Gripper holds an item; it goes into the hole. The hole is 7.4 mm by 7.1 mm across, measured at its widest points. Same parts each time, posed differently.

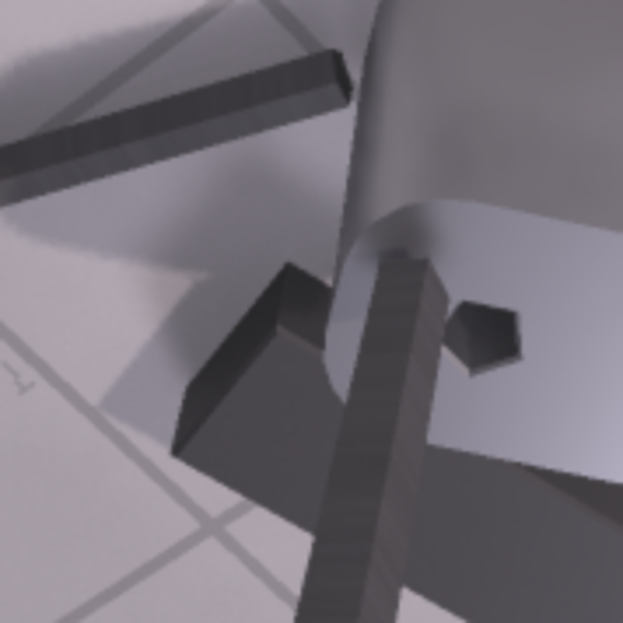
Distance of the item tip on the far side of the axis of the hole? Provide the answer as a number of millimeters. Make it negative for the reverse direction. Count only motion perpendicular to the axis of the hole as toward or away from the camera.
-6.4
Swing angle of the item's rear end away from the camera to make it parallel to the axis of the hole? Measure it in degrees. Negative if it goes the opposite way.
3

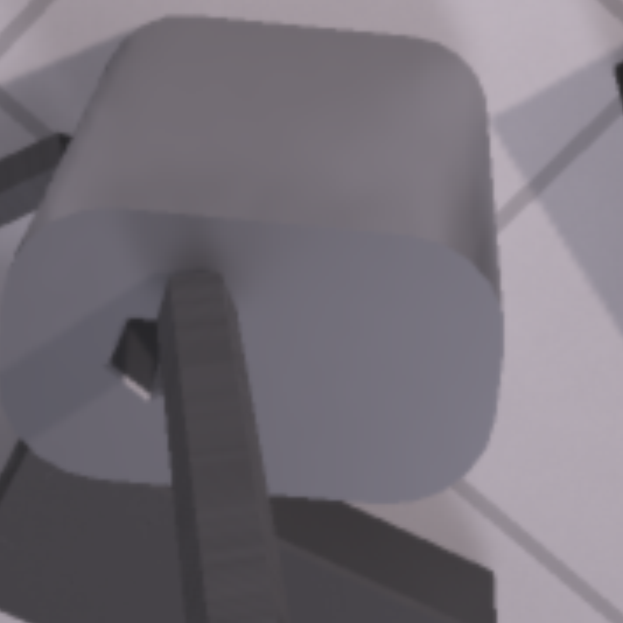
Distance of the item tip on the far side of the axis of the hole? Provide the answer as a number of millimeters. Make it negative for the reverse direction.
-6.5
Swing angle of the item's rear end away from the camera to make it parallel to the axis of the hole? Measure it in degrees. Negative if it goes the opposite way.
-1

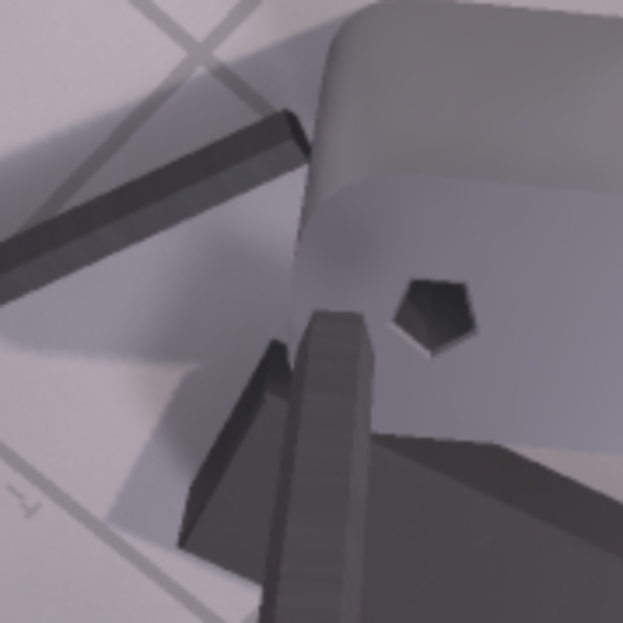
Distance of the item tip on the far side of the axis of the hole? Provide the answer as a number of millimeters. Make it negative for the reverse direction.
-1.6
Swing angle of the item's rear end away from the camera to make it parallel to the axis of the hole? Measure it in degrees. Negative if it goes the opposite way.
0

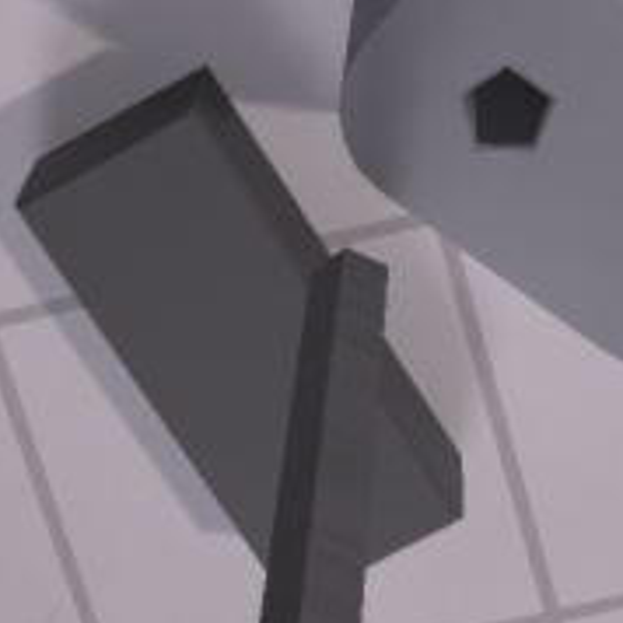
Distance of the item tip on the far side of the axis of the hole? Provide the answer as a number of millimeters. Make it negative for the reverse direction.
14.5
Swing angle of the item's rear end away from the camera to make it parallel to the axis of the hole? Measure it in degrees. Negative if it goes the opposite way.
-6

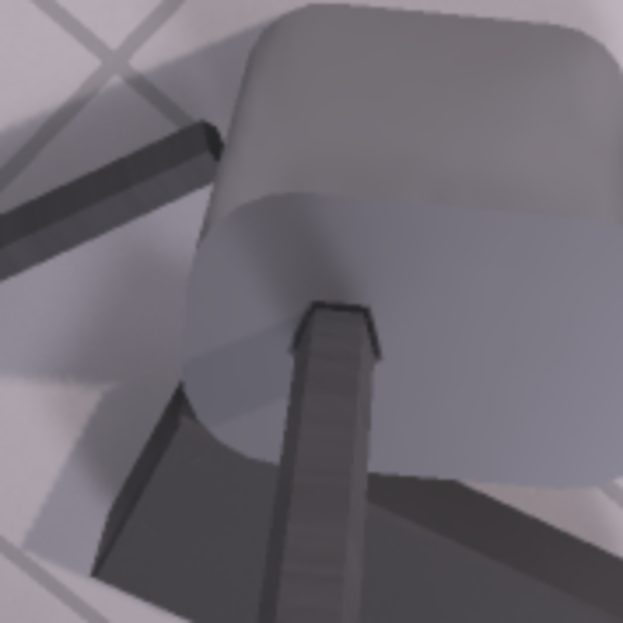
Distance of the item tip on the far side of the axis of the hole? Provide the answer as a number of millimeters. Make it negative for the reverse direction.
0.0
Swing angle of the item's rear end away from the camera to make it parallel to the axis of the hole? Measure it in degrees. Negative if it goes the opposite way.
0

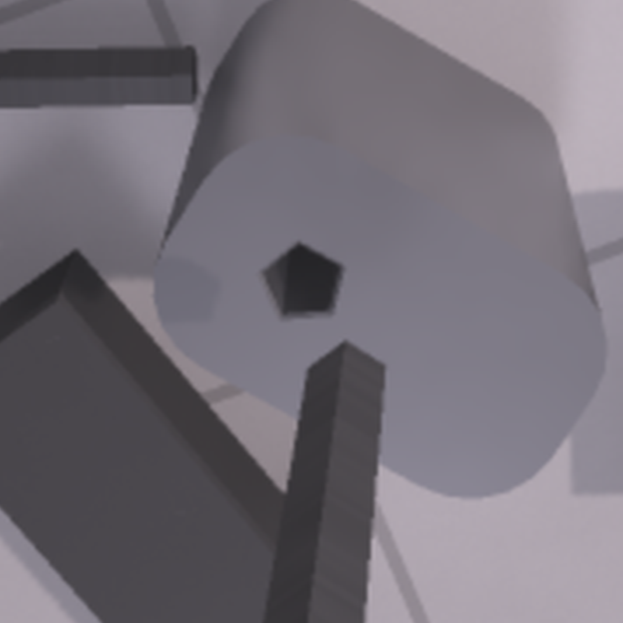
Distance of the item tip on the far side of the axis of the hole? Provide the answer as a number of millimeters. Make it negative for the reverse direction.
0.9
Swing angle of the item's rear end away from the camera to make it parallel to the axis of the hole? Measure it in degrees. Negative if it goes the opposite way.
1
